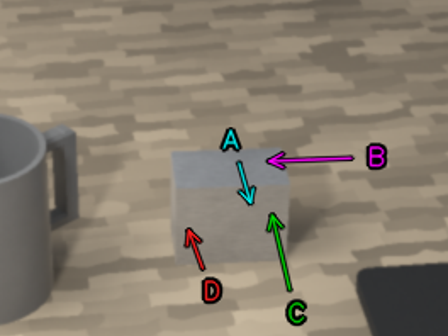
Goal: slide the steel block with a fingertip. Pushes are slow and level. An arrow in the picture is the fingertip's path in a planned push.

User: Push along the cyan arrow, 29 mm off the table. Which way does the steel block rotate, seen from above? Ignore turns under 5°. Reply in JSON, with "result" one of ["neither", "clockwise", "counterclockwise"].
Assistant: {"result": "clockwise"}
